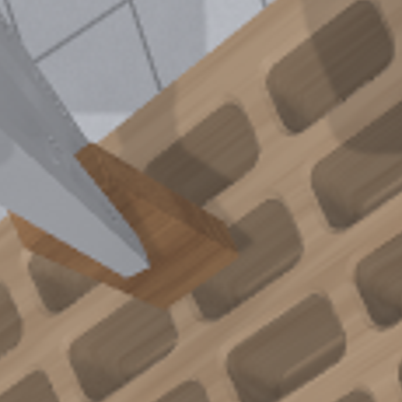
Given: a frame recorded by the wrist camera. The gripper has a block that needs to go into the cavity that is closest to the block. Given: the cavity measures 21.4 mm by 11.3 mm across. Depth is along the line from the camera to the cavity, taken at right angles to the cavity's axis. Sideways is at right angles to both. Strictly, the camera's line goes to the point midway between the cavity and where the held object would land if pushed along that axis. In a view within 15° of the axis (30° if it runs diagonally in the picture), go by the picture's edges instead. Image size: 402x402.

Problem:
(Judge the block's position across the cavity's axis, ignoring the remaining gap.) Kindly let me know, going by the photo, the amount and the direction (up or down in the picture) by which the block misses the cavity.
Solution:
Down, 4.4 mm
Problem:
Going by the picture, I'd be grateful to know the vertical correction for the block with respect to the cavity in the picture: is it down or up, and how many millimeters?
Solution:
Up, 4.4 mm
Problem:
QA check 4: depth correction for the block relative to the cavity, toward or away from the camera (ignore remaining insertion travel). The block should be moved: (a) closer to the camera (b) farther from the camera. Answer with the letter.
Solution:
a
